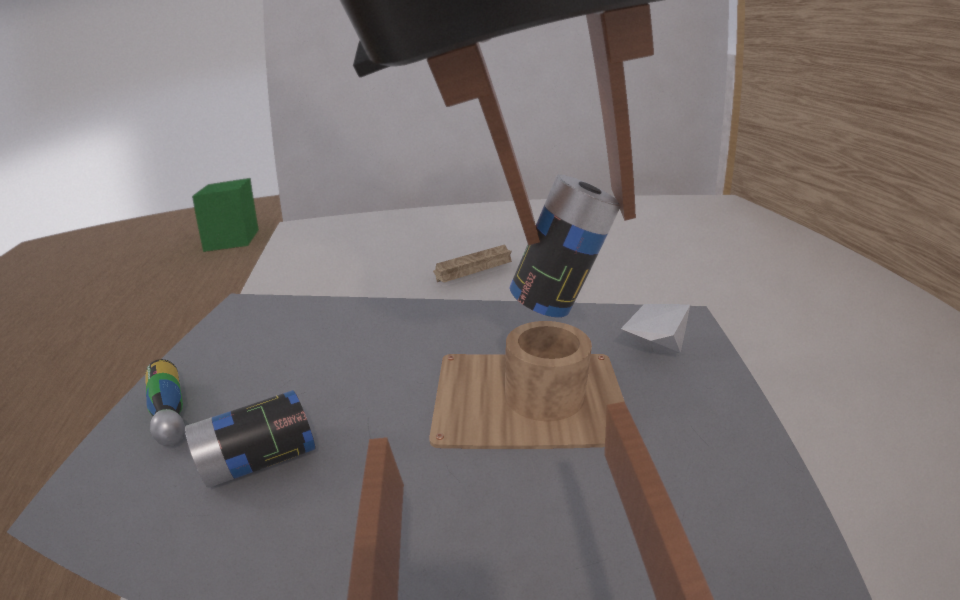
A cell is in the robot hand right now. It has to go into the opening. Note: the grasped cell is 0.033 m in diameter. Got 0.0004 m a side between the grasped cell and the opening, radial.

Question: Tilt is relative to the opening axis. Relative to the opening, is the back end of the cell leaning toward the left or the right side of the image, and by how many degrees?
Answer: Toward the right side, 20 degrees
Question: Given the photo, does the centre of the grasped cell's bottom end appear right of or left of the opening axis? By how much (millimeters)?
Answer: Left, 6.2 mm
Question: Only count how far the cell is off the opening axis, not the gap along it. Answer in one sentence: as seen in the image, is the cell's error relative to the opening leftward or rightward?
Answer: Its error is leftward.
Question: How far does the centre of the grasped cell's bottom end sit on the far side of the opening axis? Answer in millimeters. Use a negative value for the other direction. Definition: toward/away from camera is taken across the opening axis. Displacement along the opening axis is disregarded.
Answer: -5.6
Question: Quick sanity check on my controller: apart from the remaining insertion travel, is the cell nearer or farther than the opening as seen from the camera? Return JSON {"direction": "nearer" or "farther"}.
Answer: {"direction": "nearer"}
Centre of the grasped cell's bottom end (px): (539, 299)
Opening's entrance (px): (549, 341)
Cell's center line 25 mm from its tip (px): (559, 256)
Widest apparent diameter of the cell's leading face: 65 px
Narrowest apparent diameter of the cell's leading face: 26 px
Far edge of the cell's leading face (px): (540, 286)
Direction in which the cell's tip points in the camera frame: [-0.33, 0.83, 0.45]
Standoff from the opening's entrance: 28.2 mm
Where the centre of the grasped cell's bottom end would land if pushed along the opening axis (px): (537, 346)
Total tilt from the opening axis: 20°
